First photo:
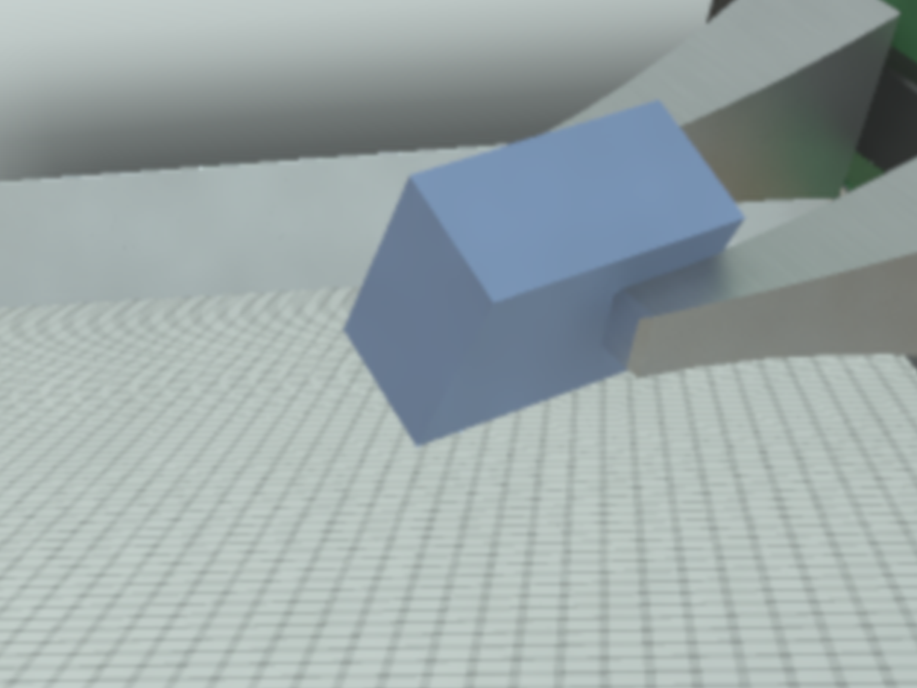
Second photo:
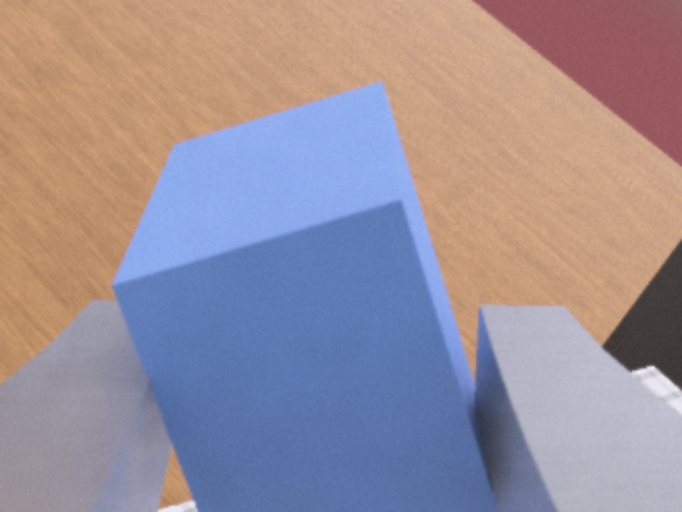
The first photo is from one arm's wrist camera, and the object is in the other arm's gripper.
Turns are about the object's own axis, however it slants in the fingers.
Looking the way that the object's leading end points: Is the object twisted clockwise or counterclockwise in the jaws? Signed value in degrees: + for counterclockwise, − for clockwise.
18.1
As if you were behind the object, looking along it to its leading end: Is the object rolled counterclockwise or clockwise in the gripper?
Counterclockwise
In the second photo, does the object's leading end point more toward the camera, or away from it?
Away
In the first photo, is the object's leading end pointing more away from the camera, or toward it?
Toward
